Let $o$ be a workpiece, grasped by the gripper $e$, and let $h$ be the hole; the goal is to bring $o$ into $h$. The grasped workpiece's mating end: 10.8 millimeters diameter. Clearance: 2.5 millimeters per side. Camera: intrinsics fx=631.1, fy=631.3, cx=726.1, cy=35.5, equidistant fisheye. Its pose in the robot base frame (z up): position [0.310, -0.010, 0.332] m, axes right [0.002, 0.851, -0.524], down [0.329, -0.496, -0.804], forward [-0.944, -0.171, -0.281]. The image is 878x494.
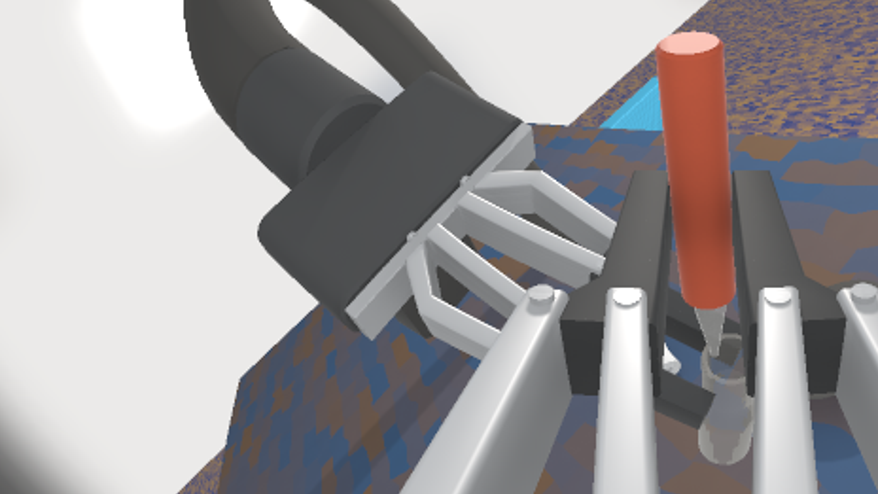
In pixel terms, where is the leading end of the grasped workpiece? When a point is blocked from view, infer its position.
(714, 354)

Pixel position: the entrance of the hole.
(730, 358)

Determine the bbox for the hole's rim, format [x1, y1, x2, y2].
[706, 337, 754, 379]

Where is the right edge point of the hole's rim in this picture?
(754, 359)

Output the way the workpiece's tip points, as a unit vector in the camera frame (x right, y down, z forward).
[0.04, 0.93, 0.36]

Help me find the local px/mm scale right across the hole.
3.1

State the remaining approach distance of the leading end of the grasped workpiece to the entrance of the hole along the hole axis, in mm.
14 mm

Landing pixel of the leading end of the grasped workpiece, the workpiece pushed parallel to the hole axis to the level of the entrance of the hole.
(714, 371)

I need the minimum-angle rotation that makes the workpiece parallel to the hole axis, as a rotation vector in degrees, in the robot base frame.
[-4, 13, -7]

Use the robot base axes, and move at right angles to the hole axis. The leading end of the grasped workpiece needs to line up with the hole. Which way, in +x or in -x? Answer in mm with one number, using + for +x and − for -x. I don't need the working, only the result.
-5

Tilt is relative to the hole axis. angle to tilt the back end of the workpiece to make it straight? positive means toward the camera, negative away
+14.9°

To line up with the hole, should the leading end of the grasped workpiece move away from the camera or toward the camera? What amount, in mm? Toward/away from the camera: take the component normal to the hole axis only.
away, 5 mm

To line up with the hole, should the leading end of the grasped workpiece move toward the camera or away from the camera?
away

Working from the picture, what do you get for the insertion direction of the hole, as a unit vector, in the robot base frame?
[-0.30, -0.52, -0.80]

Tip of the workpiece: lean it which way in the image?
Left
